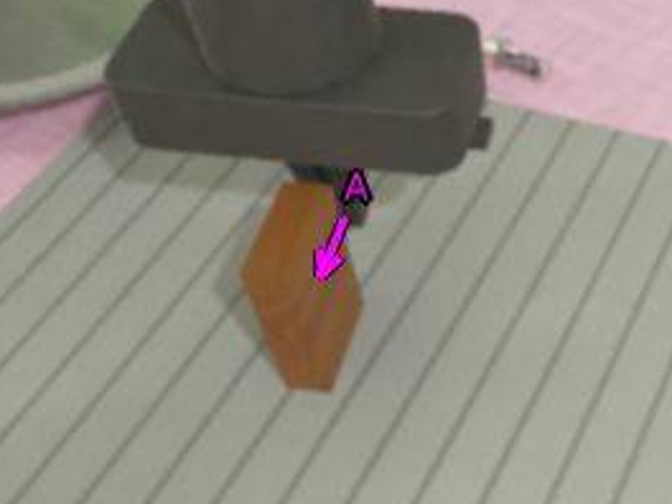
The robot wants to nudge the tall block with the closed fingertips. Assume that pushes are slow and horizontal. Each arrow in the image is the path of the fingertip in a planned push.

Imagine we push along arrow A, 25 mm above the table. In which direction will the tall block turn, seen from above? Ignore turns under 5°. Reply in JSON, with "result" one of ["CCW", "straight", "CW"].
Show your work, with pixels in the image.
The push goes from (344, 219) to (321, 274).
In the image, it goes mostly down.
The center of mass is at (307, 290). Projected to the push's height, it's at (311, 300).
The push's line passes through the center of mass.
Pushing down, through the center of mass, slides it with almost no turn.
Answer: {"result": "straight"}
